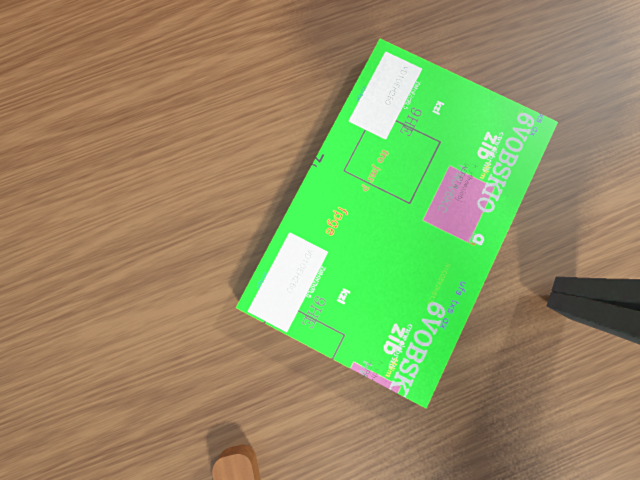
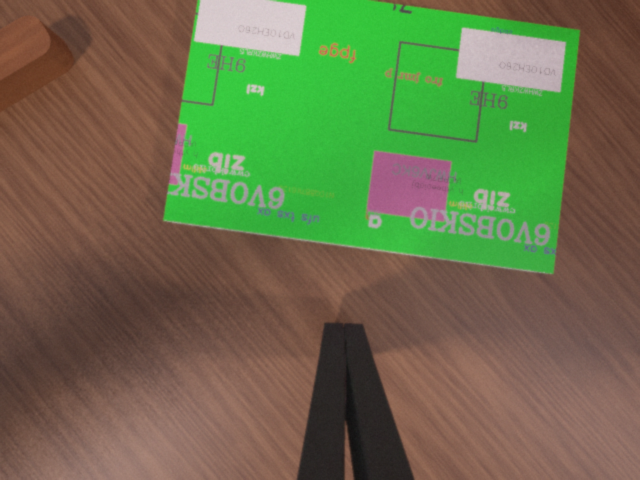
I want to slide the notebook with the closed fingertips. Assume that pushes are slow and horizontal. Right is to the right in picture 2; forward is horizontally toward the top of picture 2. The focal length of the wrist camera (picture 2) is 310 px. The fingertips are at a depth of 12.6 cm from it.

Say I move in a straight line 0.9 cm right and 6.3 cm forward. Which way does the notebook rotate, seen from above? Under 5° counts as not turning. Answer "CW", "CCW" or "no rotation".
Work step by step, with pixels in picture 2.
The push goes from [341, 343] to [364, 189].
In picture 2, it goes mostly up.
The center of mass is at [372, 130].
The push's line passes through the center of mass.
Pushing up, through the center of mass, slides it with almost no turn.
Answer: no rotation

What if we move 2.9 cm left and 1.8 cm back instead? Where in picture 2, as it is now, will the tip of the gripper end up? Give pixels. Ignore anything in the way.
[271, 388]

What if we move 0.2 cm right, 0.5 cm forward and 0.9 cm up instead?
[349, 336]
